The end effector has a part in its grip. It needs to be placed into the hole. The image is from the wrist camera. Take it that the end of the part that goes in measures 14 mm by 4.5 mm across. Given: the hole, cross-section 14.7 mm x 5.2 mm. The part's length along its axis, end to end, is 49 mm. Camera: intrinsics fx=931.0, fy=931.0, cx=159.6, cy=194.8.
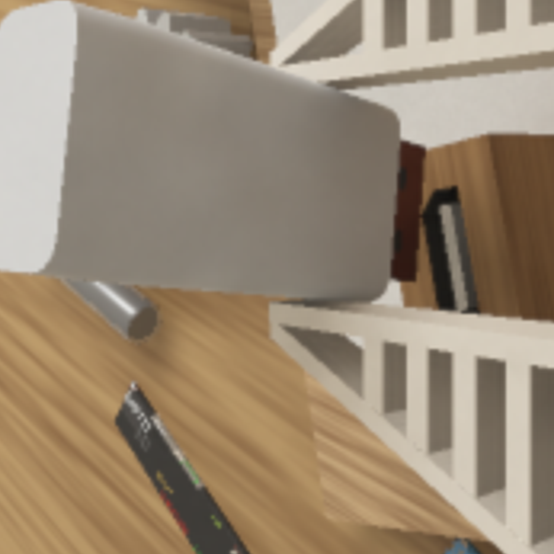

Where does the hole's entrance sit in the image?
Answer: (449, 257)
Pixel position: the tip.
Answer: (403, 214)
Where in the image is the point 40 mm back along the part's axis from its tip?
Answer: (117, 155)
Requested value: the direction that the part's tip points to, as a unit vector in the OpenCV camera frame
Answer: [0.71, 0.12, 0.69]
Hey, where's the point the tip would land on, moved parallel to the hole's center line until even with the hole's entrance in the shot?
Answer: (432, 211)
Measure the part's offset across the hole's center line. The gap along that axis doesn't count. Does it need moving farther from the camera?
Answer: No.
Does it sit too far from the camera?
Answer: Yes.
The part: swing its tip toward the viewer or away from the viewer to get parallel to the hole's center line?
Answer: toward
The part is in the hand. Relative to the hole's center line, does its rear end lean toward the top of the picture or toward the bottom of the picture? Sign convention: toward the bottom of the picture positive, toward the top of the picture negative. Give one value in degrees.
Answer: -8
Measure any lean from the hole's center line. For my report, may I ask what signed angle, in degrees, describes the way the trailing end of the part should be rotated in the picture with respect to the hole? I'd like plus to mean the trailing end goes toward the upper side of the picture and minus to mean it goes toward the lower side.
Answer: -8°
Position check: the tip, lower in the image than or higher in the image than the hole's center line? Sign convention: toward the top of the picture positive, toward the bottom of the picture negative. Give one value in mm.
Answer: 5.0
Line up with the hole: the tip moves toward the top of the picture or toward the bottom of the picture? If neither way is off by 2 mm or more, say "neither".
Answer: down
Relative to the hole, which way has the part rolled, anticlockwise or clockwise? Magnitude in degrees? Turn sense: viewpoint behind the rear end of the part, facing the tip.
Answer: clockwise, 10°
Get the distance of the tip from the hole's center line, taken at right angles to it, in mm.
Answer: 5.2 mm
